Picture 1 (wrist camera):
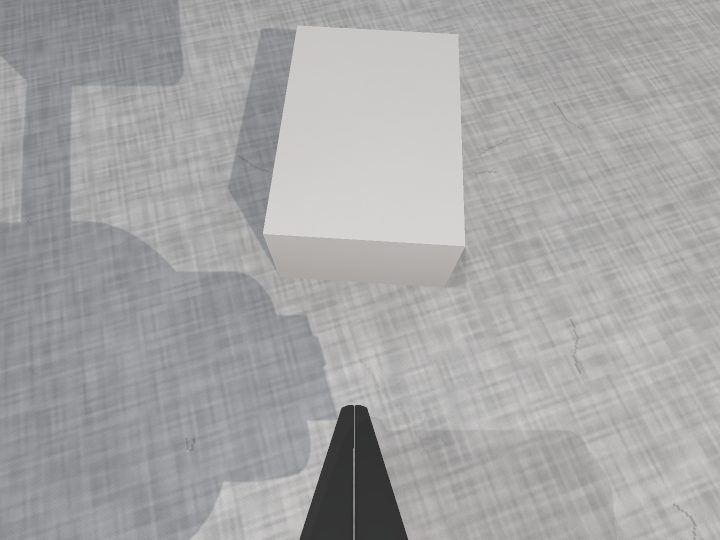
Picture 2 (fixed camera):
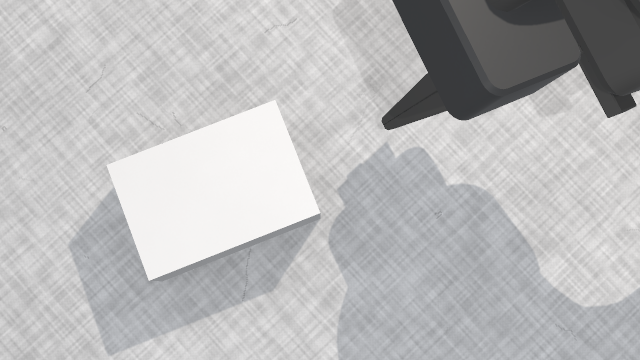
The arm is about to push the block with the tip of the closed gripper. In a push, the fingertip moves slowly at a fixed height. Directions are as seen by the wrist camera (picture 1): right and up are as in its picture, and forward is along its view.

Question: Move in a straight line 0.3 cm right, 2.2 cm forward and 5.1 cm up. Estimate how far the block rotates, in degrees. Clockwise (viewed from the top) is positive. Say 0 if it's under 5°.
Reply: 0

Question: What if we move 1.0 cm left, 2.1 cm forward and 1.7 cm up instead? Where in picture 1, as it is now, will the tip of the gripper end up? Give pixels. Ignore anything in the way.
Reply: (322, 337)

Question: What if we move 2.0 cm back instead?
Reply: (353, 442)

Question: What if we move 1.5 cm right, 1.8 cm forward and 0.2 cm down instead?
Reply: (405, 400)

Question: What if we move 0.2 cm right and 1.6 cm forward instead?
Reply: (362, 396)
